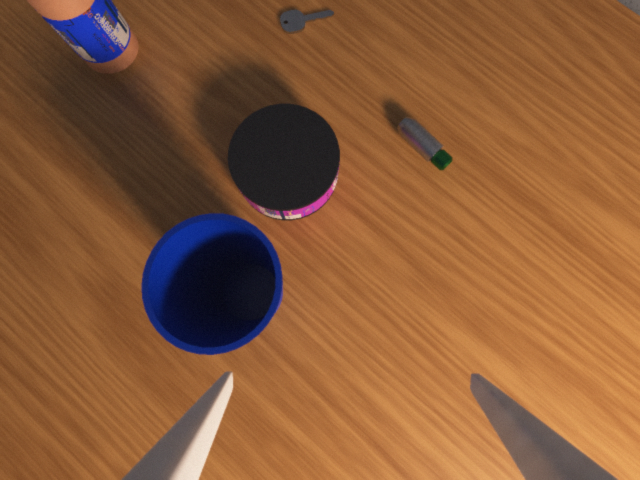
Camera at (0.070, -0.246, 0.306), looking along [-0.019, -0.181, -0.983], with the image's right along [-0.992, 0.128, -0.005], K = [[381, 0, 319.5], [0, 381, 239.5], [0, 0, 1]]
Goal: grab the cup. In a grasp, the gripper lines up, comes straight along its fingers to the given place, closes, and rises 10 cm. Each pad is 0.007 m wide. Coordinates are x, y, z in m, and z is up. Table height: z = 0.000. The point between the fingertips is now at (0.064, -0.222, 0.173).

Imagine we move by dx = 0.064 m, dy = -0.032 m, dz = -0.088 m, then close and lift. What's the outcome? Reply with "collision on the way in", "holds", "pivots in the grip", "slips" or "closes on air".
holds

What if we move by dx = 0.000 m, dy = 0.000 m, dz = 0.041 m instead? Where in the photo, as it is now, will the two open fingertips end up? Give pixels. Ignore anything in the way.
(190, 412) and (540, 415)
